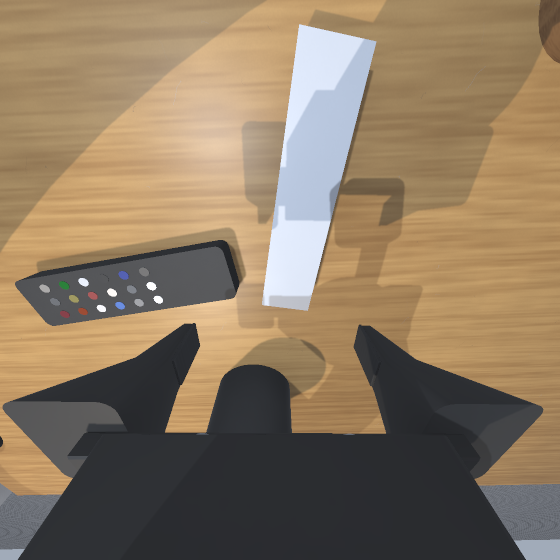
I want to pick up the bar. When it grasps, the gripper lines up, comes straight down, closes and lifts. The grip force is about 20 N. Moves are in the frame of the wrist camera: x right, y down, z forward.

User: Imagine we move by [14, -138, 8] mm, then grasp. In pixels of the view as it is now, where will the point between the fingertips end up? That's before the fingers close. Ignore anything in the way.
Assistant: [304, 66]

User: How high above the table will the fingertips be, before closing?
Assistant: 8 mm

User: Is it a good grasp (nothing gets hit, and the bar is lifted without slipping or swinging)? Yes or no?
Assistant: Yes

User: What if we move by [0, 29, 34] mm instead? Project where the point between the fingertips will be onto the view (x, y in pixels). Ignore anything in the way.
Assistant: [277, 365]

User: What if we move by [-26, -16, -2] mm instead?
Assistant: [222, 303]

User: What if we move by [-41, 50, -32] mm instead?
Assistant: [150, 513]

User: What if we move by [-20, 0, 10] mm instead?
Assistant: [240, 330]
